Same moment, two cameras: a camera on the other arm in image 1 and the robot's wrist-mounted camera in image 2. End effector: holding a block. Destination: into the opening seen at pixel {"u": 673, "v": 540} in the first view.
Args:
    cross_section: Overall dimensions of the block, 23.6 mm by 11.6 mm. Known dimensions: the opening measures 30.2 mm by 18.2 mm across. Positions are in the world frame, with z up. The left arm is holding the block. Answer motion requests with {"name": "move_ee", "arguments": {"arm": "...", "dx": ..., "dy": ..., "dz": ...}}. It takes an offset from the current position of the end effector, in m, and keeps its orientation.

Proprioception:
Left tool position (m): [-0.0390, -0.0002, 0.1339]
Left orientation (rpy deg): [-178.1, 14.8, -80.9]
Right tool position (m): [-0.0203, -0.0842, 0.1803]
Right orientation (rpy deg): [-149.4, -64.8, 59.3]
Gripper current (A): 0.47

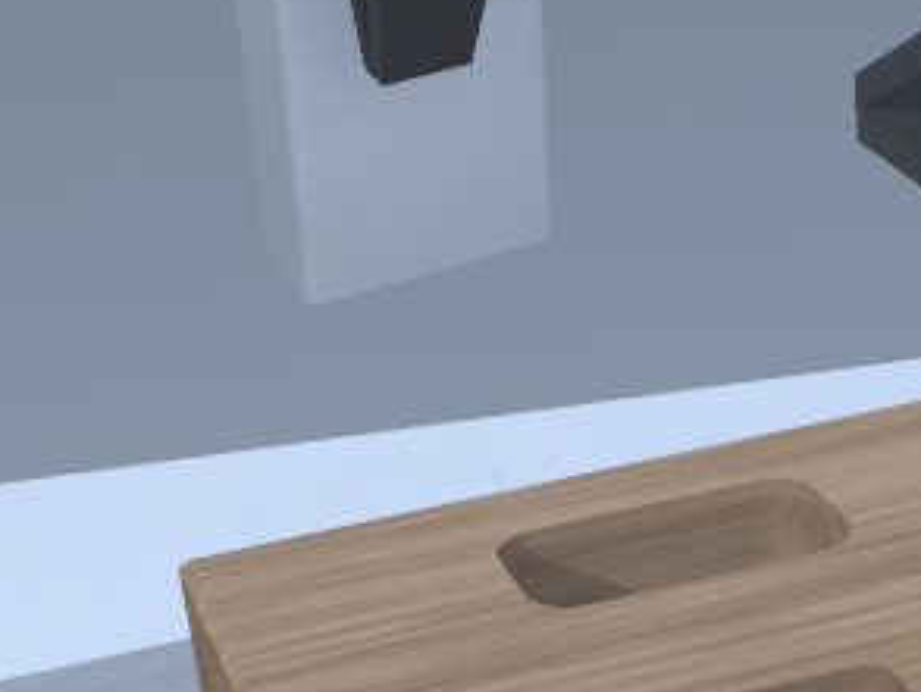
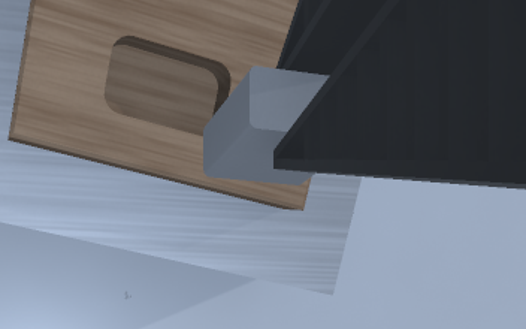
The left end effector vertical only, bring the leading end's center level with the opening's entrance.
{"name": "move_ee", "arguments": {"arm": "left", "dx": 0.0000, "dy": 0.0000, "dz": -0.0281}}

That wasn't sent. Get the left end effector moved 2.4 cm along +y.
{"name": "move_ee", "arguments": {"arm": "left", "dx": 0.0000, "dy": 0.0240, "dz": 0.0000}}
